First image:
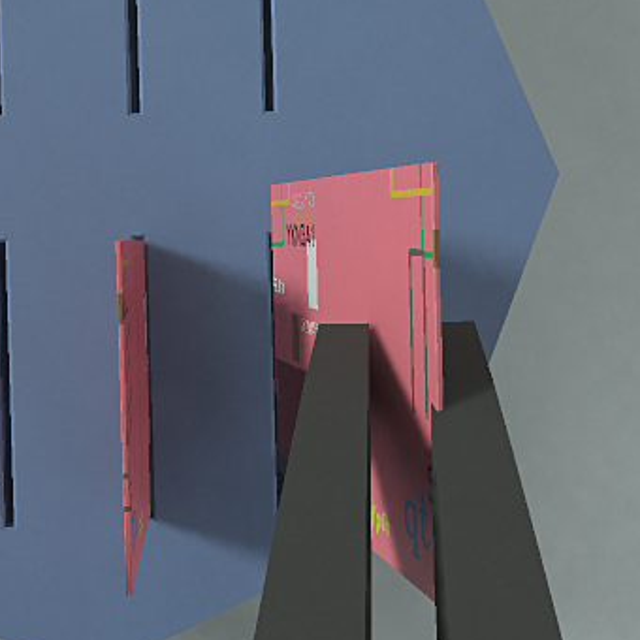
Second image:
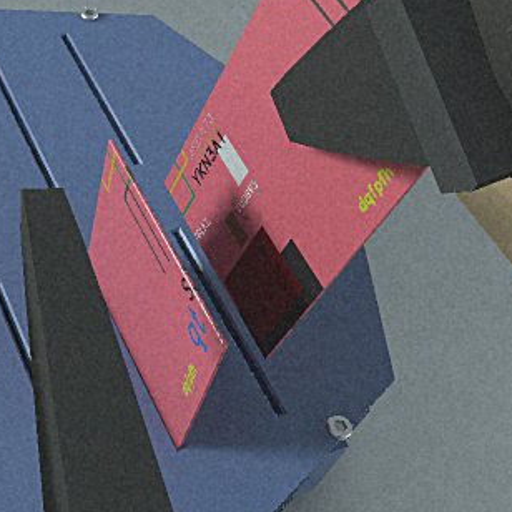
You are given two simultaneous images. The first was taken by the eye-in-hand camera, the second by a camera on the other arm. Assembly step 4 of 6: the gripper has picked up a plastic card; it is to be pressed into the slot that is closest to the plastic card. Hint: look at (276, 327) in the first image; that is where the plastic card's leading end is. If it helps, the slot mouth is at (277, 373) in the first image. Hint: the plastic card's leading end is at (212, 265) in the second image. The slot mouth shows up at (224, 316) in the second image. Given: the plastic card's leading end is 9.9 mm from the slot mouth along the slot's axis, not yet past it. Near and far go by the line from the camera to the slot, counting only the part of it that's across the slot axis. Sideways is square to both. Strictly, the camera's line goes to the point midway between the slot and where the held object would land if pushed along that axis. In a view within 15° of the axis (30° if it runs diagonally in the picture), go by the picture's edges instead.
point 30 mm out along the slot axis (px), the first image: (287, 392)
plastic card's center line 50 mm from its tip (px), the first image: (353, 355)
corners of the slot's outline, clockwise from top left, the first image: (269, 237), (278, 237), (286, 507), (277, 508)
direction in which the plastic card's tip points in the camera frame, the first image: [-0.31, -0.01, 0.95]
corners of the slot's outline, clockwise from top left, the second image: (174, 233), (180, 231), (282, 409), (276, 412)
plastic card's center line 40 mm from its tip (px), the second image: (276, 167)
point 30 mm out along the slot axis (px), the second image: (251, 254)
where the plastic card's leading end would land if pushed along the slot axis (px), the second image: (205, 285)
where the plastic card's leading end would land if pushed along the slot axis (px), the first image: (273, 324)

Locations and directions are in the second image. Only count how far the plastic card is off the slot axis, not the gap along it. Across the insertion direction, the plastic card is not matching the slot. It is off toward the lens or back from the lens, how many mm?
Back from the lens, 6.4 mm.

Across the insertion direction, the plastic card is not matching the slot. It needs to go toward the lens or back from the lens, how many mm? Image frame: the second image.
Toward the lens, 6.4 mm.

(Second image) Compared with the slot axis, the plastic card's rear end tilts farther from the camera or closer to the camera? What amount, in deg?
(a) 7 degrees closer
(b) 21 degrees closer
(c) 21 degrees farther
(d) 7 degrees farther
d

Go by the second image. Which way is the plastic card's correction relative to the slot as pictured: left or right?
Right

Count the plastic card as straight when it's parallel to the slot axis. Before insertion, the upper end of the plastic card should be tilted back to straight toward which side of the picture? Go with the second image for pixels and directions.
Left

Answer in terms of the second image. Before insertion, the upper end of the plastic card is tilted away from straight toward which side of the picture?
Right

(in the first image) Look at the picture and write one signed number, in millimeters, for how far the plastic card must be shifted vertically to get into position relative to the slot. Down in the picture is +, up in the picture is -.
+9.7 mm

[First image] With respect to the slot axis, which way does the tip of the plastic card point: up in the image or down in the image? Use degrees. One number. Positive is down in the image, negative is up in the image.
-1

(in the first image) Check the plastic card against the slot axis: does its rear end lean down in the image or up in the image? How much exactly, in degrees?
down, 1 degree
